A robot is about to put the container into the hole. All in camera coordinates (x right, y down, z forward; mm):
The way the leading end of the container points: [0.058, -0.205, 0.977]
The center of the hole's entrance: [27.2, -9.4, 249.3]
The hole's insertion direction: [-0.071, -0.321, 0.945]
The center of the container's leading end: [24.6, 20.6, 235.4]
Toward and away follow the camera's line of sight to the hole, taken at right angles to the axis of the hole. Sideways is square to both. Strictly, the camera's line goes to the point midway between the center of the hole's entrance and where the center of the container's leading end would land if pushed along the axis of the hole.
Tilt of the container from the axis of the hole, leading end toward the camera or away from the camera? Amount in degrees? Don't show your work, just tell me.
away, 9 deg
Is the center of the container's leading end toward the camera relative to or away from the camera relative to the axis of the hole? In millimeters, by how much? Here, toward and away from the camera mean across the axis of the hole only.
away, 19.5 mm
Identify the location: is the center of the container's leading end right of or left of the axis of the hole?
left
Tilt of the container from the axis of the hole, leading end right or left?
right
